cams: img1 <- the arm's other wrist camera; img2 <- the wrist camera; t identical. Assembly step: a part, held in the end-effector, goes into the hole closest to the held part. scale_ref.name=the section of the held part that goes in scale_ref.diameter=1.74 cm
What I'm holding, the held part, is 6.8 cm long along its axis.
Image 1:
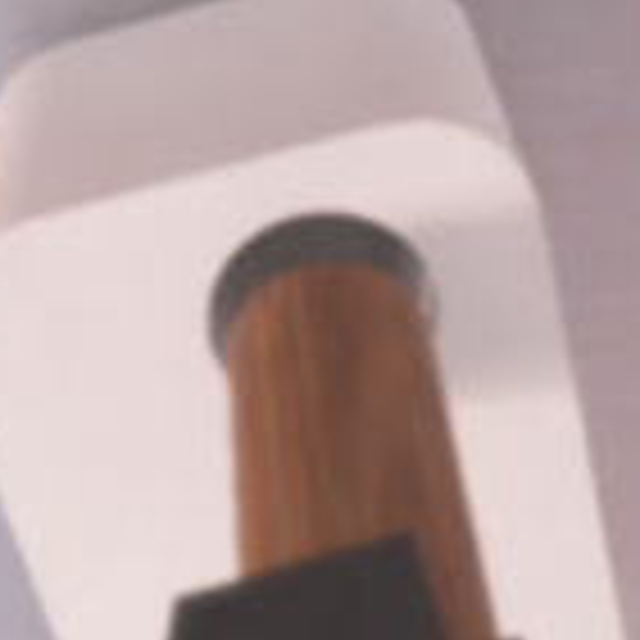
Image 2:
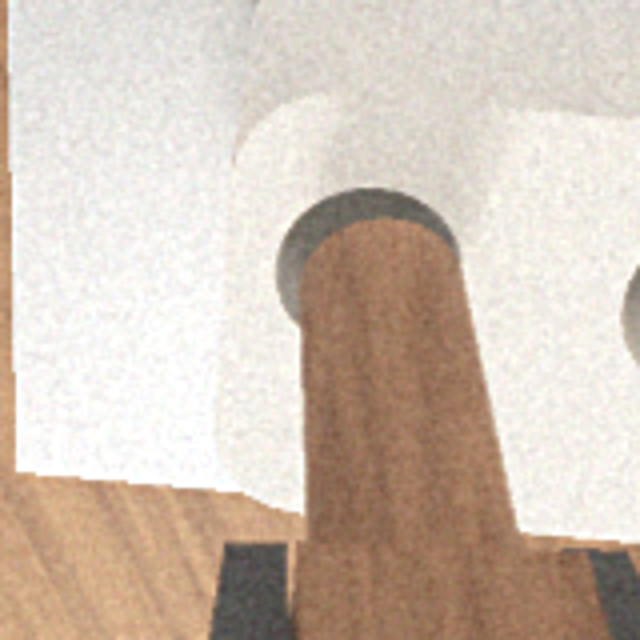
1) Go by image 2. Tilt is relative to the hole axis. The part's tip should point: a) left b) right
b

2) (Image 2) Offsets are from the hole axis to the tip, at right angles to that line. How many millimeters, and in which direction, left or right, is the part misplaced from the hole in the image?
1.3 mm, right

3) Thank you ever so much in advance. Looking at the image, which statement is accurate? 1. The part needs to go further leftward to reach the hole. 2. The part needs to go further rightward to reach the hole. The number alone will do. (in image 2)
1

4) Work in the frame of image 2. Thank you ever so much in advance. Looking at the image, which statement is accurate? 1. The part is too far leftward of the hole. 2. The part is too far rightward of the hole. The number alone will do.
2
